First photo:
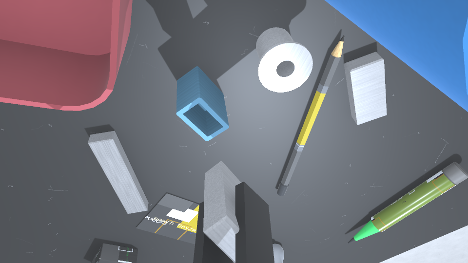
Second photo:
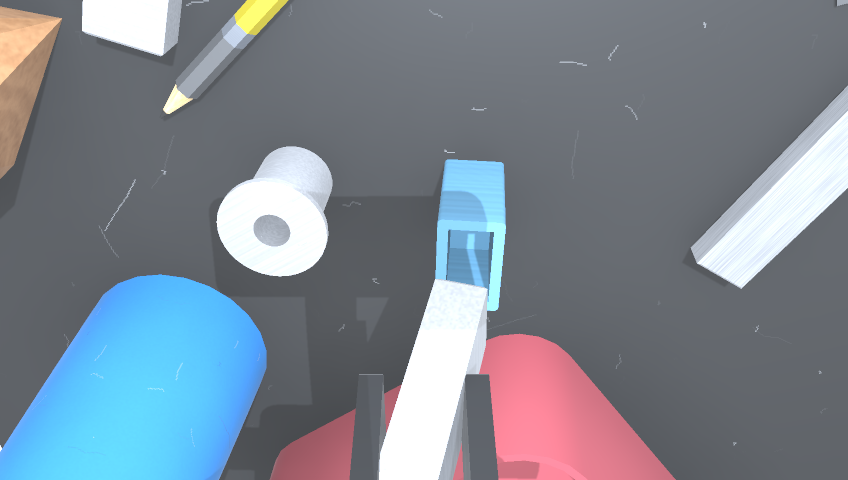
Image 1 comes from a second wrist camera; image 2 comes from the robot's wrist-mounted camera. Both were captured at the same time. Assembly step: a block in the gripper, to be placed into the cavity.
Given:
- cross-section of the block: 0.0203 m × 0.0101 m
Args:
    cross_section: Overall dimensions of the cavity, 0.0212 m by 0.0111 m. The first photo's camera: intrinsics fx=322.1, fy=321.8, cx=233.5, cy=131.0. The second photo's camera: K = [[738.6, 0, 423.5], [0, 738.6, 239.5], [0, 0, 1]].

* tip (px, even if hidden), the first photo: (226, 180)
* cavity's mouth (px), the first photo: (203, 120)
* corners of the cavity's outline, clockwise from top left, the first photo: (182, 114), (199, 102), (223, 126), (207, 136)
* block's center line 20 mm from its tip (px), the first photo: (228, 202)
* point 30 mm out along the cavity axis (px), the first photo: (206, 160)
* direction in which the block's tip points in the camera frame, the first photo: [-0.07, -0.32, 0.94]
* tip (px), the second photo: (462, 310)
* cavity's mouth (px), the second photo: (468, 266)
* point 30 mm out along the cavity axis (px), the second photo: (465, 346)
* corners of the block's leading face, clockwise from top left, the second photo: (440, 279), (484, 287), (483, 338), (443, 330)
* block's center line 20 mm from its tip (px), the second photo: (437, 399)
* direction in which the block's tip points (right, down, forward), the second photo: [0.26, -0.76, 0.59]
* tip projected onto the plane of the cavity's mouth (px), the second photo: (467, 220)
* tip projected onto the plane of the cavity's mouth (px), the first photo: (220, 133)
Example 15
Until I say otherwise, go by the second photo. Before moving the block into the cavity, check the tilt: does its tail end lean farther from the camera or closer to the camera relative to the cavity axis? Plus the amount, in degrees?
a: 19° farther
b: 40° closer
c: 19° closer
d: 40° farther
a
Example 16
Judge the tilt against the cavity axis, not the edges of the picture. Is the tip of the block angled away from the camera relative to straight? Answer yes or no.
no
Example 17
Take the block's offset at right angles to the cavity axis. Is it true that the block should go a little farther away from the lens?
Yes
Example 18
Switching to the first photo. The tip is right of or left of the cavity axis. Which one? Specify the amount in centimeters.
0.82 cm right
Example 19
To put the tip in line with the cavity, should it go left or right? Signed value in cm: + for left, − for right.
0.82
